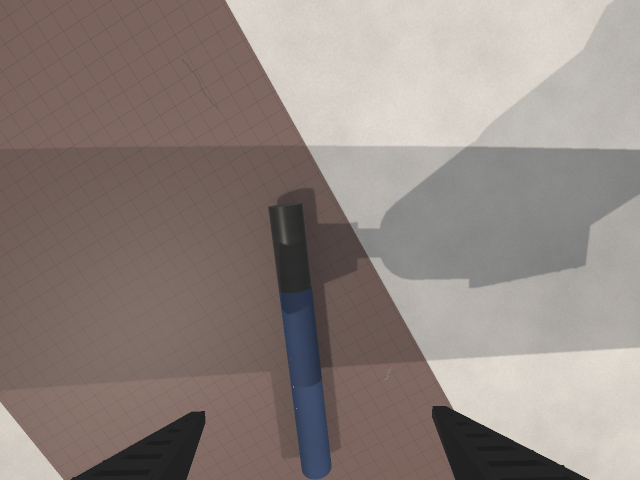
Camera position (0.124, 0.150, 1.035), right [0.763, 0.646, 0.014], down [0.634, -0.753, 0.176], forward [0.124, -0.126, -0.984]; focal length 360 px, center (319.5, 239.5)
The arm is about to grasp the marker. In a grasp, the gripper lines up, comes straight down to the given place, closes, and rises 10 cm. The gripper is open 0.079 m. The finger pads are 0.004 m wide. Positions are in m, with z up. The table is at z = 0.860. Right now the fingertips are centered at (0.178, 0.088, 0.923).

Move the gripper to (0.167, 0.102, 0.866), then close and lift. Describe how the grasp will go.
It's held firmly, and lifts cleanly.

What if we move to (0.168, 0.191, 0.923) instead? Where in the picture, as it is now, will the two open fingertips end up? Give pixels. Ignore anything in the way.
(381, 167) and (635, 163)

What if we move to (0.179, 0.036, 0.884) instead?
(166, 440) and (333, 436)

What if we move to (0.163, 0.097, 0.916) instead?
(192, 364) and (413, 359)
